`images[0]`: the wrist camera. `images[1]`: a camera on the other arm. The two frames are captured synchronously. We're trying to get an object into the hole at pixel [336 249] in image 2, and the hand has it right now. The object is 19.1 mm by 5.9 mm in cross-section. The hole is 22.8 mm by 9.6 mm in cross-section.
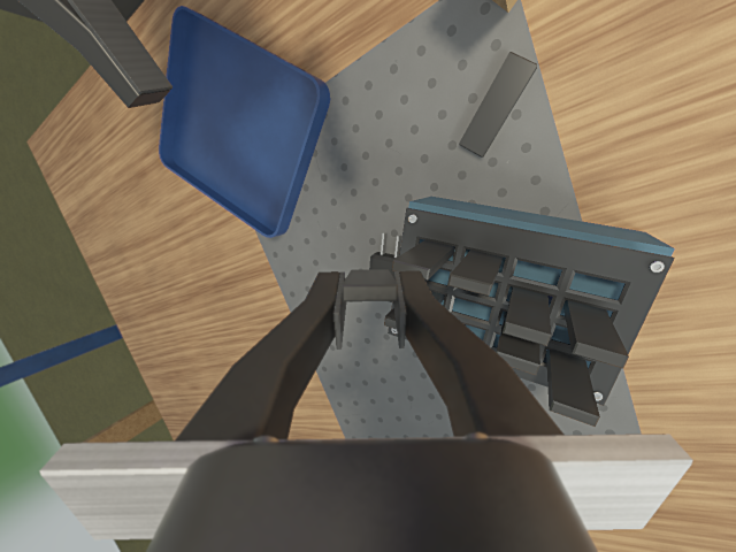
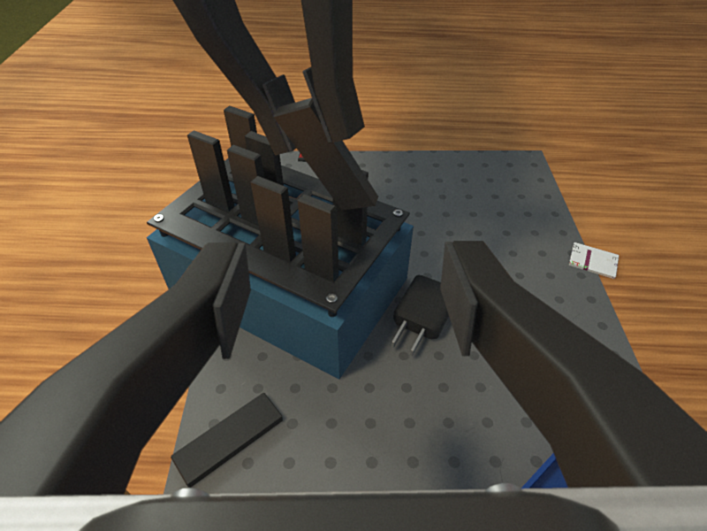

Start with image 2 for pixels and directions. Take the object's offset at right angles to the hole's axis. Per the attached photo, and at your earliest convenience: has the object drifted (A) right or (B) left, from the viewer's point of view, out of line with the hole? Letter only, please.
A
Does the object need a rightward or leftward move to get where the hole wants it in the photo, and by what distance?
Leftward, 13 mm
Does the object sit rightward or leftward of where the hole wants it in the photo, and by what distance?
Rightward, 13 mm
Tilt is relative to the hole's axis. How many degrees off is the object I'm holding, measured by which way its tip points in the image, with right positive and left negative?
28°
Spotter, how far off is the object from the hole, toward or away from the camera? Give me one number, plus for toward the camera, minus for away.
+18 mm
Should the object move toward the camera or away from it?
away
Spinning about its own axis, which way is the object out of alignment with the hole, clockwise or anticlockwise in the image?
It's out anticlockwise.
